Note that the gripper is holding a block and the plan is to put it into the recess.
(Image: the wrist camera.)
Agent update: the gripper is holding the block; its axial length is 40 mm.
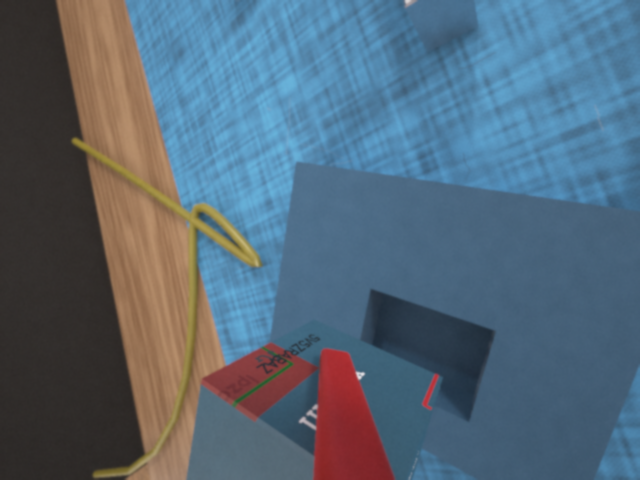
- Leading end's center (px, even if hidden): (361, 389)
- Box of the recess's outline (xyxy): [354, 288, 496, 422]
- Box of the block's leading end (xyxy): [299, 321, 440, 468]
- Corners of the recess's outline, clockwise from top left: (370, 288), (496, 330), (469, 422), (354, 367)
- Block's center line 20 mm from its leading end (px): (324, 433)
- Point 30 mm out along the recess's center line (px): (389, 393)
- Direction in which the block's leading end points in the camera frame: [0.49, -0.05, 0.87]
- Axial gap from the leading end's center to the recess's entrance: 35.8 mm
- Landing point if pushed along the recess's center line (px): (400, 341)

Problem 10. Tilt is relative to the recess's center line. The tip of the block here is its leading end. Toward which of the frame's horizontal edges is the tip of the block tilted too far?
Toward the bottom edge

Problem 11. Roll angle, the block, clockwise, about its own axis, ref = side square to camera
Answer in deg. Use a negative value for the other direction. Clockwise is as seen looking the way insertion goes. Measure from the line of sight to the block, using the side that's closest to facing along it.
-21

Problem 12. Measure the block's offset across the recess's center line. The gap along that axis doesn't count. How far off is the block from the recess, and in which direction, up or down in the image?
2.4 mm up

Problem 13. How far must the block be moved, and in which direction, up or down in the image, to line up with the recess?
2.4 mm down

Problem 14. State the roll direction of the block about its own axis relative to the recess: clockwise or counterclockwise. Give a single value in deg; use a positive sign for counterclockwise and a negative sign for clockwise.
-1

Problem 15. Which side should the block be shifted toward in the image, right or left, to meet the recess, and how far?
Right, 5.7 mm

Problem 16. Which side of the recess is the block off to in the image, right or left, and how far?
Left, 5.7 mm
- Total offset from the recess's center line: 6.2 mm
